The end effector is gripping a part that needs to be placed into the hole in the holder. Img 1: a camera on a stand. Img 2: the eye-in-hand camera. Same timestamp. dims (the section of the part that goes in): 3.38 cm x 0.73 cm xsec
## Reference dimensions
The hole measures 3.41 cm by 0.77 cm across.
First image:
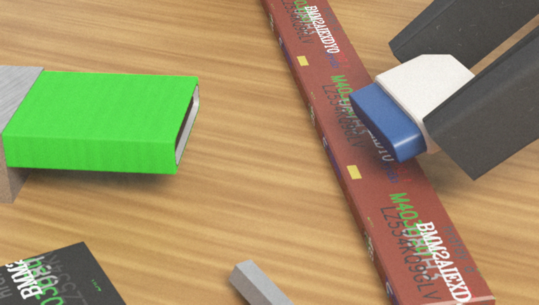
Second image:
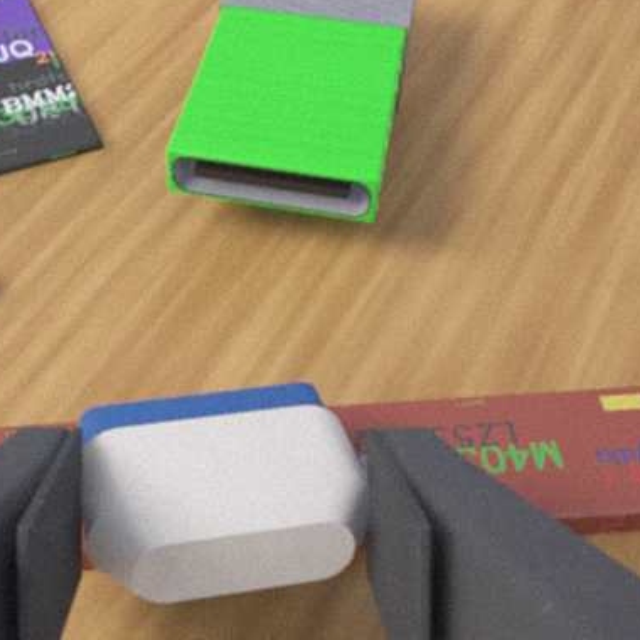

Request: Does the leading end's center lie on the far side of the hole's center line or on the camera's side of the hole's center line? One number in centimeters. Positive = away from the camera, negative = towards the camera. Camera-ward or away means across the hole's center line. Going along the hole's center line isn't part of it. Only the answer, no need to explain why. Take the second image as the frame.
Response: -0.11
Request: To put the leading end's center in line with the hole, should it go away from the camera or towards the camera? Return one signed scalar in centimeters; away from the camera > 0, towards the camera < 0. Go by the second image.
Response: +0.11
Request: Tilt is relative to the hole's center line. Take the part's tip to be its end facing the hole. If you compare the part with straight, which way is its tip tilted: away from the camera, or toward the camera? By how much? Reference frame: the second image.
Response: Away from the camera, 23 degrees
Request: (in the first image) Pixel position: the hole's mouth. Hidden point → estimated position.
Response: [187, 123]
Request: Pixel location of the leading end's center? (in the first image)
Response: [372, 128]
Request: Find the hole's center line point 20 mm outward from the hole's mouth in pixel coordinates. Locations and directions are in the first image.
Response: [261, 126]
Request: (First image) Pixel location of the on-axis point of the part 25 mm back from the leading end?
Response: [456, 88]
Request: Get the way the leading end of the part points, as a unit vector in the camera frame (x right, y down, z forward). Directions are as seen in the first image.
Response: [-0.90, 0.42, -0.09]
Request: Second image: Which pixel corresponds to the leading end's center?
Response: [200, 414]
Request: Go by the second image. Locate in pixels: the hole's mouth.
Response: [269, 186]
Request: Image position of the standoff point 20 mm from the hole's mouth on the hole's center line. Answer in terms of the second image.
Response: [246, 270]
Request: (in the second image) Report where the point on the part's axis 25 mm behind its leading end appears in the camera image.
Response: [238, 538]
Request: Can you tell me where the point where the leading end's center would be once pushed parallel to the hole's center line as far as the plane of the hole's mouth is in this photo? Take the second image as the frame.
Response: [267, 181]
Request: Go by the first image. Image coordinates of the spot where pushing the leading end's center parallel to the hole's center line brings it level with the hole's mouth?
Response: [186, 120]
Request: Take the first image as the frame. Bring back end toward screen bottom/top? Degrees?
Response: Toward screen bottom, 27°
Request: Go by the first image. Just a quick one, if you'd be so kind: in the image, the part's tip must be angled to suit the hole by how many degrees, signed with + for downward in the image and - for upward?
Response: -27°
